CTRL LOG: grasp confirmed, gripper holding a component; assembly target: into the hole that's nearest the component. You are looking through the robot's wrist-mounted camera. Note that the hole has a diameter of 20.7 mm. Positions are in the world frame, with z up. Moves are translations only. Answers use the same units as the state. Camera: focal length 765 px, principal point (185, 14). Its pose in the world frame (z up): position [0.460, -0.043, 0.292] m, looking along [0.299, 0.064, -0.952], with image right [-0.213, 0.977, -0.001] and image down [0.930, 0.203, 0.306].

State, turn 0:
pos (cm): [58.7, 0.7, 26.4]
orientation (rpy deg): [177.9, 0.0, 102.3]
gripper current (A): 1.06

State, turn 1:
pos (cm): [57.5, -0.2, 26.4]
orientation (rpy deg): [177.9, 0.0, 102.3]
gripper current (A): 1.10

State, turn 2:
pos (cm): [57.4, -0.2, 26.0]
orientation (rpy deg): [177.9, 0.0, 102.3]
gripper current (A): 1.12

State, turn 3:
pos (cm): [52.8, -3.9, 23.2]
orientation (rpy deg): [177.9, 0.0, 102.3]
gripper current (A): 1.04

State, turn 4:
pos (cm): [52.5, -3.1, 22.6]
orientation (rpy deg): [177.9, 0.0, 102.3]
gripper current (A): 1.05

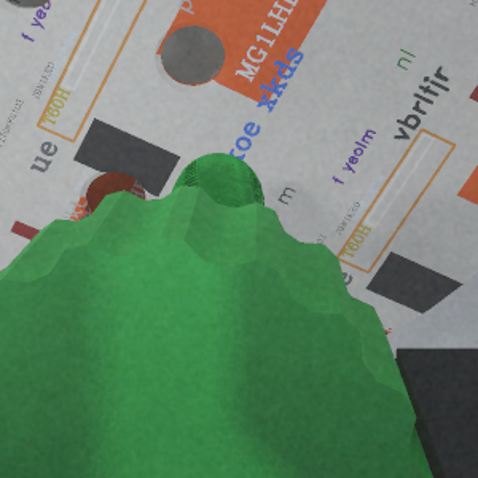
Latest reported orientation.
[177.9, 0.0, 102.3]

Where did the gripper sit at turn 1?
[57.5, -0.2, 26.4]

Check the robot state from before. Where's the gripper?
[52.5, -3.1, 22.6]

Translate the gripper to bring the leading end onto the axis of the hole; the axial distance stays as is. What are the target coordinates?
[52.5, -3.6, 22.6]

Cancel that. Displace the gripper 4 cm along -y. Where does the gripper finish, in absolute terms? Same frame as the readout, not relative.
[52.5, -7.1, 22.6]
